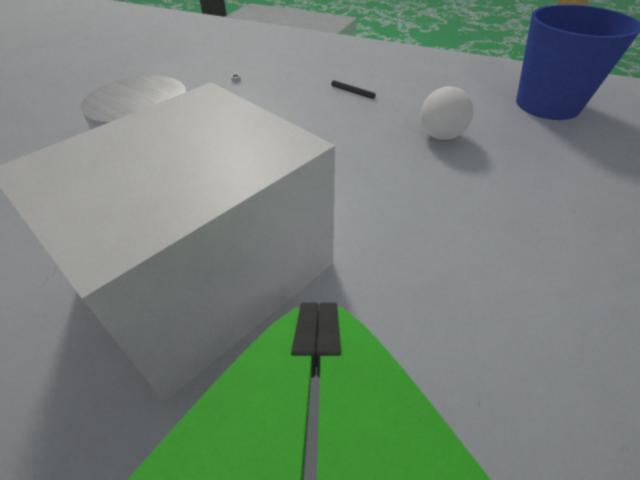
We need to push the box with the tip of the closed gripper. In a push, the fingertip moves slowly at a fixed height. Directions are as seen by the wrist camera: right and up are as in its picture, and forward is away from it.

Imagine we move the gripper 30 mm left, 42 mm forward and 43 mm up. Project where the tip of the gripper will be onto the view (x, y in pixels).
(258, 207)

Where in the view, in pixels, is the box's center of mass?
(190, 224)

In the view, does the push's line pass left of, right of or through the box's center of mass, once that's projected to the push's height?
Right of it

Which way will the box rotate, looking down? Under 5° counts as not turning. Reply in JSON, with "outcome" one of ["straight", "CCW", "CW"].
{"outcome": "CCW"}
